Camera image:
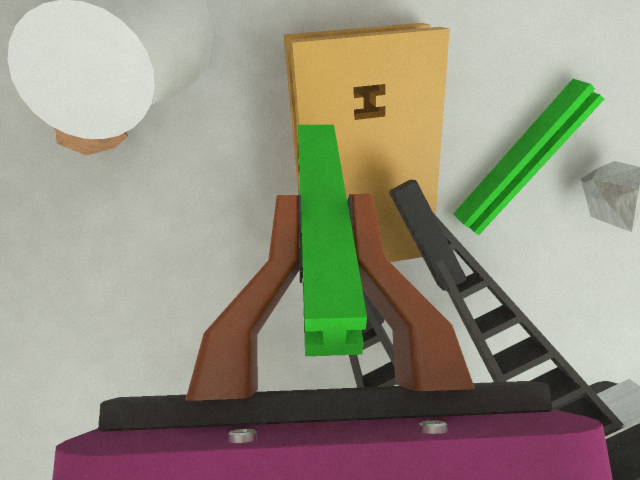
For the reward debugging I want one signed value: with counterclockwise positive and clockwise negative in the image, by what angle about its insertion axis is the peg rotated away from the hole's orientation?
-3°

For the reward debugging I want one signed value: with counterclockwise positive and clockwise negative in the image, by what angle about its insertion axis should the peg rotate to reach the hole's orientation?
3°

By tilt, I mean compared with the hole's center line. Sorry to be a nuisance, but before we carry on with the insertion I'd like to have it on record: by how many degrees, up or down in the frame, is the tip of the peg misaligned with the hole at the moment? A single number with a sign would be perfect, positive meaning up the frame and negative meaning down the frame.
+10°

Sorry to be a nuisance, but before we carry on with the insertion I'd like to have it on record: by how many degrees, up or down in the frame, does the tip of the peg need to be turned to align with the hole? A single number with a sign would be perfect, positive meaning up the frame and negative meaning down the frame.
-10°

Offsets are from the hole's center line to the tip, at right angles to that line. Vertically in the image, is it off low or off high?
Low

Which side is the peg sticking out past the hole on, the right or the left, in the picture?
left

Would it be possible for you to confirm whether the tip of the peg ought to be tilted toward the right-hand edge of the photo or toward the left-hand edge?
It ought to be tilted toward the left-hand edge.

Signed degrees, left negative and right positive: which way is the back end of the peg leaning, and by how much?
-8°

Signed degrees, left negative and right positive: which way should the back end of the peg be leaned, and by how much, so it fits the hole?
+8°
